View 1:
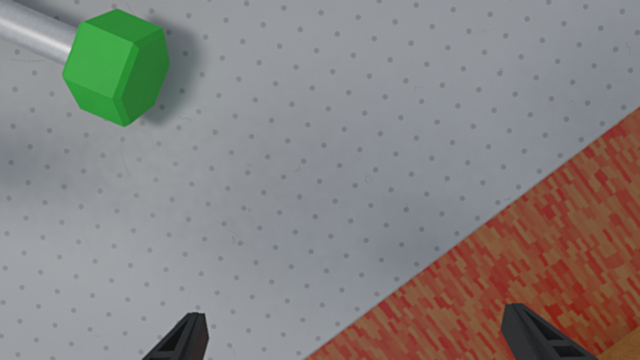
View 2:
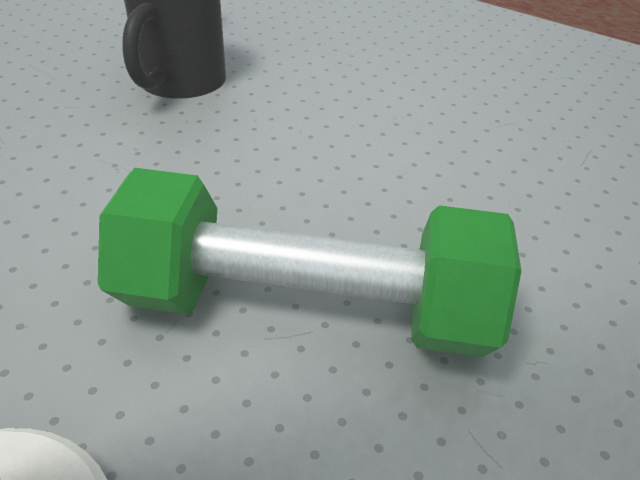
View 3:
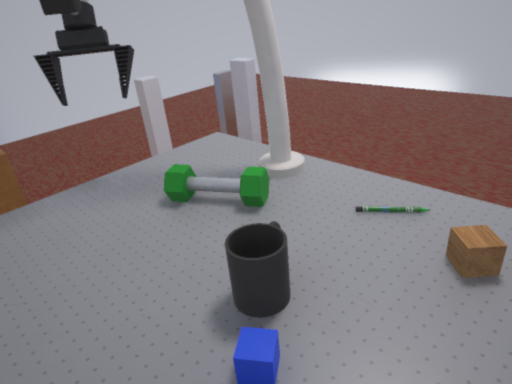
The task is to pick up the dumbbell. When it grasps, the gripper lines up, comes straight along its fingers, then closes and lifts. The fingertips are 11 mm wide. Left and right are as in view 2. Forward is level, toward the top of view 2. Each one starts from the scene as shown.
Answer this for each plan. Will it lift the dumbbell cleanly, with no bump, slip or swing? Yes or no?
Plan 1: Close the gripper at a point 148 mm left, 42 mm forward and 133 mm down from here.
No
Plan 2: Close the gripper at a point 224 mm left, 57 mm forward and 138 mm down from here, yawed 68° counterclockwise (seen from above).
Yes
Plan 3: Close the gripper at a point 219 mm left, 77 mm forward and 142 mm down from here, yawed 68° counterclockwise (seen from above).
Yes
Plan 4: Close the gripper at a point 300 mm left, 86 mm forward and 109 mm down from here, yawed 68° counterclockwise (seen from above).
No
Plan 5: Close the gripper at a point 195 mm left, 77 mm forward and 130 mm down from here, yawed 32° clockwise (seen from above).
No
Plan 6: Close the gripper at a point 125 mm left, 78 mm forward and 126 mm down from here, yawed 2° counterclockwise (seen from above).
No
